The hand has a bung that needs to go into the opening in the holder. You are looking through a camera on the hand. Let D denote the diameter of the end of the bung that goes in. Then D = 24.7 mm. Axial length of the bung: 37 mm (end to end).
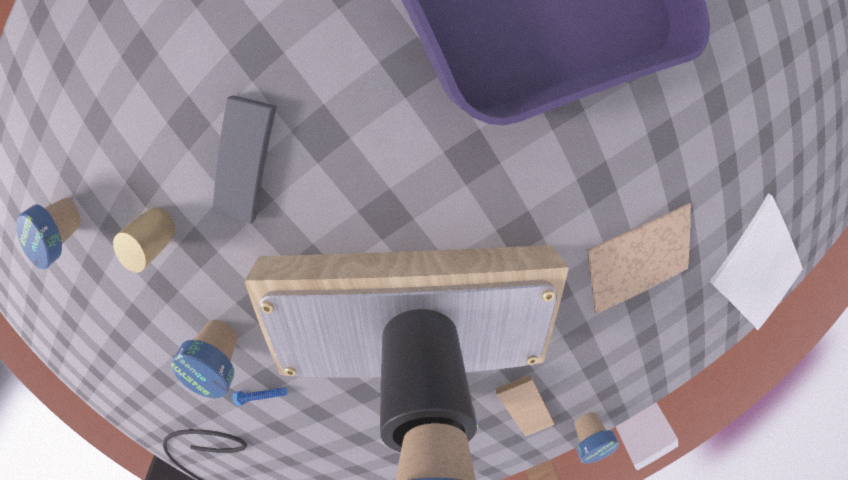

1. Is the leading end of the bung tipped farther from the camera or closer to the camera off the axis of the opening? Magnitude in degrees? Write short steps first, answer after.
If it were straight, the bung would be seen about 62° from end-on
It's seen about 55° from end-on
Its rear end leans 62 - 55 = 7° closer to the camera, so its leading end points farther from the camera
Answer: 7° farther
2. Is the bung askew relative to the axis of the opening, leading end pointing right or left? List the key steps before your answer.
Leading end at x=435, y=442
10 mm back along its center line: x=435, y=466
If it were straight, that would be at x=438, y=467
The difference has a component of 2.8 px left
At about 3.17 px/mm, that's 2.8 / 3.17 = 0.9 mm
Its rear end leans asin(0.9 / 10) = 5° that way, so its leading end points right
Answer: right
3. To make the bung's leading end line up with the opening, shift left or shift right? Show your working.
Leading end at x=435, y=442, opening at x=428, y=435
Gap along the axis ≈ 4.5 mm
Pushed straight in, it lands at x=434, y=431
Its miss has a component of 6.0 px right
Scale that way ≈ 2.91 px/mm
Offset = 6.0 / 2.91 = 2.1 mm
Answer: left
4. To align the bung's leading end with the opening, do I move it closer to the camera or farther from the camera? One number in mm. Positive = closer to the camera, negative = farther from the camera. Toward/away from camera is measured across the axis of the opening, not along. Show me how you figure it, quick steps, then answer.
Leading end at x=435, y=442, opening at x=428, y=435
Gap along the axis ≈ 4.5 mm
Pushed straight in, it lands at x=434, y=431
Its miss has a component of 3.8 px closer to the camera
Scale that way ≈ 1.37 px/mm
Offset = 3.8 / 1.37 = 2.8 mm
Answer: -2.8
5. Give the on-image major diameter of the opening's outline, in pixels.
73
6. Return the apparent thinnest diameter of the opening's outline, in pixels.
34
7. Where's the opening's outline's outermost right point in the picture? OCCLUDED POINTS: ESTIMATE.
x=464, y=431
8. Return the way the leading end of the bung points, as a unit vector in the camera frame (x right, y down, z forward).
[0.00, -0.36, 0.93]
